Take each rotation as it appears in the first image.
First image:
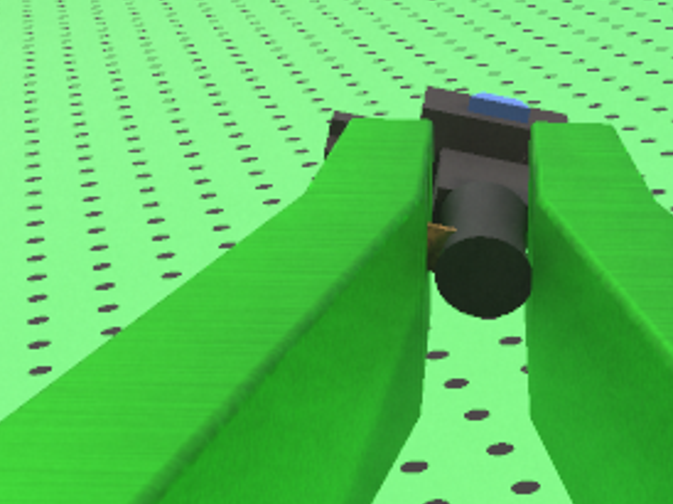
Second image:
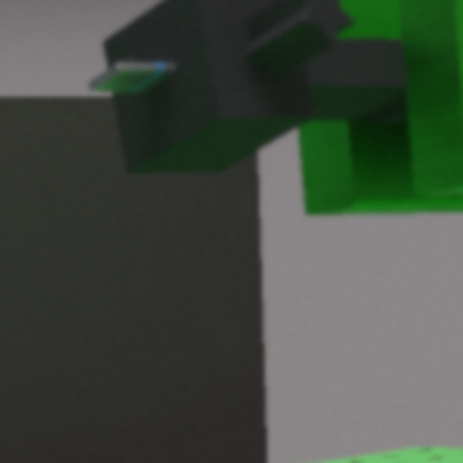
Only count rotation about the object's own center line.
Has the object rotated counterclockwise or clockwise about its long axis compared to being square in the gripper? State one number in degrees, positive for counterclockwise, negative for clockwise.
-11
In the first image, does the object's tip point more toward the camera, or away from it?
Away
